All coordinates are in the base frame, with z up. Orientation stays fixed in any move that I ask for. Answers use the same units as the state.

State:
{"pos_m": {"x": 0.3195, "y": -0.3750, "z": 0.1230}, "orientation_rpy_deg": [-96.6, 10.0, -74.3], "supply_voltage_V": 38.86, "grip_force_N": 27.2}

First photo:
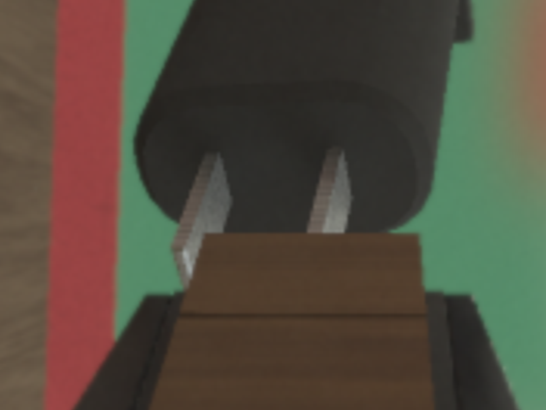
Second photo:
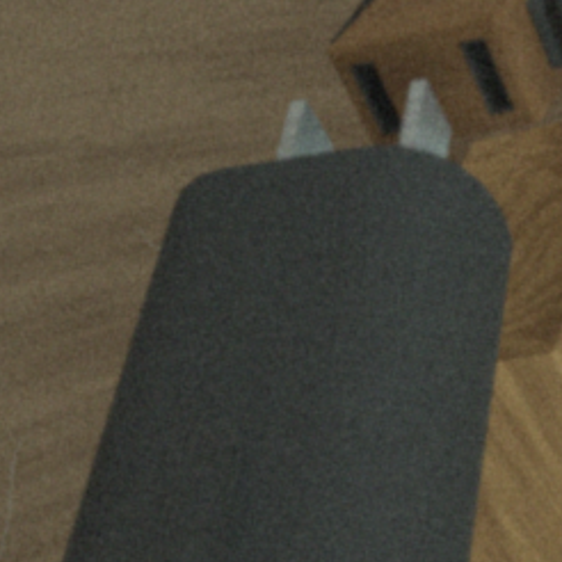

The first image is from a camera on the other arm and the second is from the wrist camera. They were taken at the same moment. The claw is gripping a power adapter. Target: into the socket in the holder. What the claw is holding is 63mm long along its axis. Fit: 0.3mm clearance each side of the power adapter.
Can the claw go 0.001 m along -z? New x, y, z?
{"x": 0.3195, "y": -0.3750, "z": 0.1220}

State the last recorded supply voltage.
38.86 V
